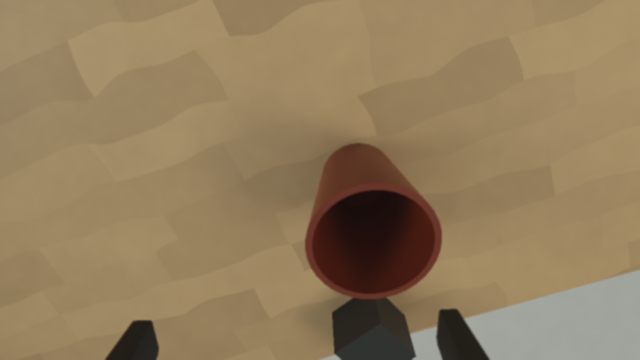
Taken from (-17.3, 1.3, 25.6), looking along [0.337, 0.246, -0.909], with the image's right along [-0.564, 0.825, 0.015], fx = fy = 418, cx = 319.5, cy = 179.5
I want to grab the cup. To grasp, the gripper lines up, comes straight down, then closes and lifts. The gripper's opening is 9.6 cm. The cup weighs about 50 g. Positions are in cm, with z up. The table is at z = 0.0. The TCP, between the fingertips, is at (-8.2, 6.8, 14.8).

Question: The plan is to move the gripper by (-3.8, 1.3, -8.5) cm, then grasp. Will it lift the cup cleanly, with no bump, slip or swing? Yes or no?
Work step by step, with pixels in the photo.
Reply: Open fingertips: (270, 170) and (461, 163)
Their height above the table: 6.3 cm
Way in: clear.
The fingers overlap it by 2.0 cm from their tips.
They meet a corner or a slope.
That's too steep for friction to hold.
Answer: No

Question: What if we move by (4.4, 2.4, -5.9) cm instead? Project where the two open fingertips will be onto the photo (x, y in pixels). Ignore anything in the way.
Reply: (200, 321) and (385, 314)

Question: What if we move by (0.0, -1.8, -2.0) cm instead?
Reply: (130, 274) and (386, 264)

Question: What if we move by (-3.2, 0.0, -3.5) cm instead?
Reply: (222, 215) and (467, 206)
